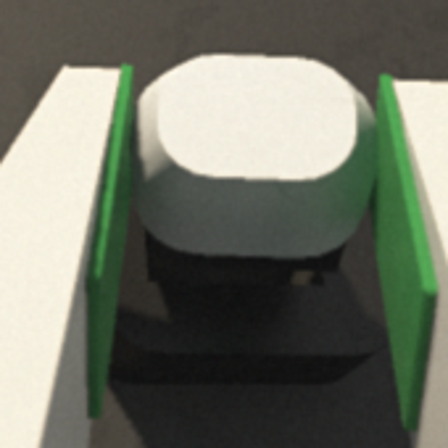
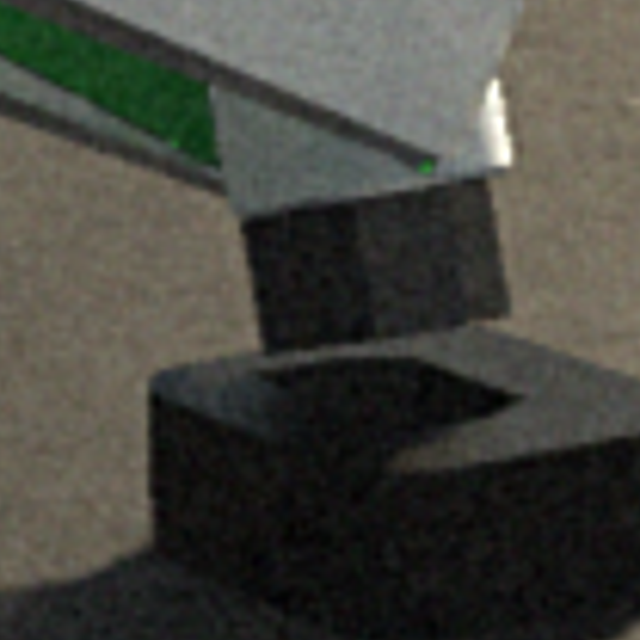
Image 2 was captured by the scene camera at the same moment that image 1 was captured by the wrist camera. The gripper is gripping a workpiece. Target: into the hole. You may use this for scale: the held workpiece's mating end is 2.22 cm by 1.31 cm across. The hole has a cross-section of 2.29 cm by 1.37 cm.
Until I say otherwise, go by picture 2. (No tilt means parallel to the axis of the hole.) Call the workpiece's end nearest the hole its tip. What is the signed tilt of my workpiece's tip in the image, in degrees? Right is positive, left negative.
9°

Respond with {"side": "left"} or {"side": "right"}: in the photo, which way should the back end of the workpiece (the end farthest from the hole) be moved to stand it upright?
{"side": "right"}

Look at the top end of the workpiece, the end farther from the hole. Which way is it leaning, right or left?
Left

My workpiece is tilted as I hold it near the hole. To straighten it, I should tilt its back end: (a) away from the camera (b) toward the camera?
b

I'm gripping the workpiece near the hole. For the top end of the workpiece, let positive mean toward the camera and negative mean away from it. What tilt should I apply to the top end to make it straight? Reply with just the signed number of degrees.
13

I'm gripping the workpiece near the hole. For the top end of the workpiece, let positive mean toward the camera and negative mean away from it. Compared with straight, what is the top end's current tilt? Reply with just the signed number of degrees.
-13
